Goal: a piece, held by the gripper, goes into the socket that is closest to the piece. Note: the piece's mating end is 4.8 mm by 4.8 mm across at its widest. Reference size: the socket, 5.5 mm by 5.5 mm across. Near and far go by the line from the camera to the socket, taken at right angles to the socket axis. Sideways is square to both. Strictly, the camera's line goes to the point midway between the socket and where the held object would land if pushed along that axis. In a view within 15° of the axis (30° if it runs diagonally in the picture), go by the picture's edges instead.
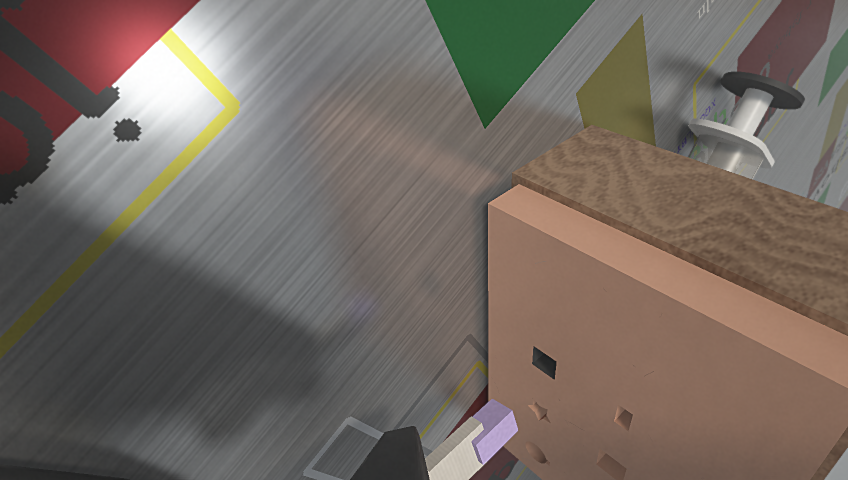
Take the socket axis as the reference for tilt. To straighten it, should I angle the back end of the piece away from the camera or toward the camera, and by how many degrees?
Toward the camera, 2 degrees
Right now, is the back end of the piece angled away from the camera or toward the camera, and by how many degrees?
Away from the camera, 2 degrees
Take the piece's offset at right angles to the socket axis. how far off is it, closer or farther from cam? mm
closer, 2.6 mm
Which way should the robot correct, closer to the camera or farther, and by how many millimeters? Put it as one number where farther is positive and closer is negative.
+2.6 mm
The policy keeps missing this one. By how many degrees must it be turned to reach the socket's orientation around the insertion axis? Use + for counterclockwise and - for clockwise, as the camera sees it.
-16°
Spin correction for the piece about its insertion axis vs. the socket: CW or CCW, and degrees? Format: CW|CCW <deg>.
CW 16
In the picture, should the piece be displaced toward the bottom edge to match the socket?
No
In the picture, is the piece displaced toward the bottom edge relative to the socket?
Yes
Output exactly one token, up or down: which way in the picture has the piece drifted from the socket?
down
